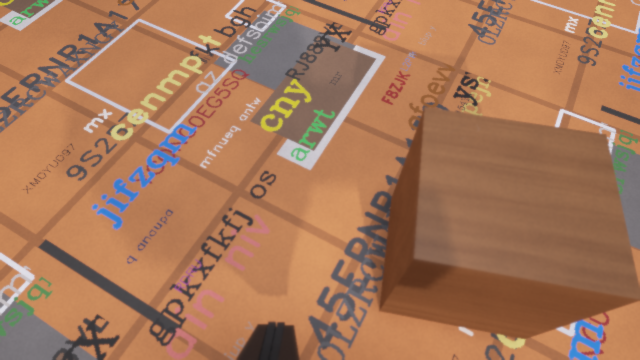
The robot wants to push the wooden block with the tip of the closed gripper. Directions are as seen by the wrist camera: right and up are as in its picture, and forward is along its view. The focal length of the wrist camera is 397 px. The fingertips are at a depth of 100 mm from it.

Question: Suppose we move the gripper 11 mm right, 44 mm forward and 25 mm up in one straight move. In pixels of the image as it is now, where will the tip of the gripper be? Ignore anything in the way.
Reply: (320, 225)

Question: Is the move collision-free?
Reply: No

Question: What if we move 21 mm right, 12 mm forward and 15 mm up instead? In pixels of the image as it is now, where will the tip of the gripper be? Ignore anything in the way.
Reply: (354, 272)
